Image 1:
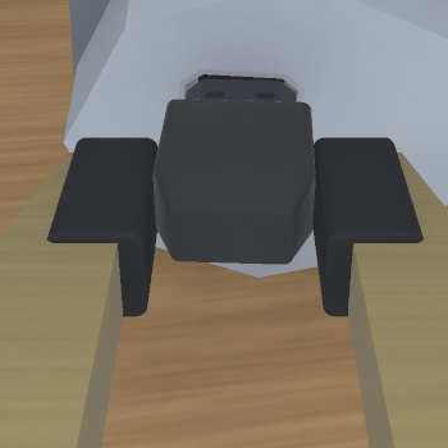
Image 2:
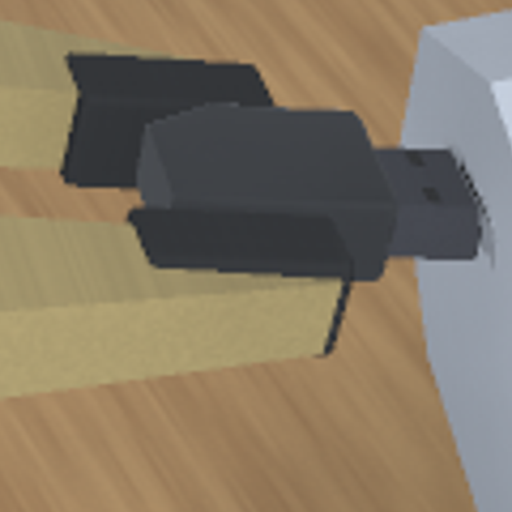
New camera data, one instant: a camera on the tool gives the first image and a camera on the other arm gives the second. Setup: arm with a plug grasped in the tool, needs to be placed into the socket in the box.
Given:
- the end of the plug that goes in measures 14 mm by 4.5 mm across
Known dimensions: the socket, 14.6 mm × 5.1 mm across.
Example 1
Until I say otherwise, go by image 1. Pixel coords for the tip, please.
(241, 94)
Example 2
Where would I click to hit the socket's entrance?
(241, 90)
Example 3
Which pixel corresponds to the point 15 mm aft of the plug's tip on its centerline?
(237, 158)
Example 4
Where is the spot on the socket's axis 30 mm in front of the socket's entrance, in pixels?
(242, 284)
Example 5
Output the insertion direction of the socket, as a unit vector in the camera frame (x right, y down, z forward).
[0.00, -0.72, 0.69]
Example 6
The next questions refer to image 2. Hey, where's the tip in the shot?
(461, 198)
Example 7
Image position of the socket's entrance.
(470, 198)
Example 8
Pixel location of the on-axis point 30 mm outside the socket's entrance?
(158, 263)
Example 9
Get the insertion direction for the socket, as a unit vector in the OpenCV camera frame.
[0.96, -0.20, 0.20]
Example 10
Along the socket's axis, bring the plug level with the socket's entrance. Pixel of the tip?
(470, 196)
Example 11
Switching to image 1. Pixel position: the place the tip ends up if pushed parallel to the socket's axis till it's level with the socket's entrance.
(241, 89)
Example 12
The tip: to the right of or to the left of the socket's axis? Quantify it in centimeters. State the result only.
0.0 cm
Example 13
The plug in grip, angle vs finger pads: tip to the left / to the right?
Right
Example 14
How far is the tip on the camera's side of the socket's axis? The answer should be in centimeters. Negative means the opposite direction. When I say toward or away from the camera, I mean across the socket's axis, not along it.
0.0
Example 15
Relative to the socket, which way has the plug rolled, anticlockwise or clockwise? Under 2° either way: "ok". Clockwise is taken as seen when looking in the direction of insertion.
Anticlockwise
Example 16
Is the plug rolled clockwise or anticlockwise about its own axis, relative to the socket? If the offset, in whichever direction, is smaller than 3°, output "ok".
Anticlockwise
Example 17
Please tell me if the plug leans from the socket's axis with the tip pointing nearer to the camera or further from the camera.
Further
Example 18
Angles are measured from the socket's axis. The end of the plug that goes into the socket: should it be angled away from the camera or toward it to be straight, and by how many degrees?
Toward the camera, 14.4°
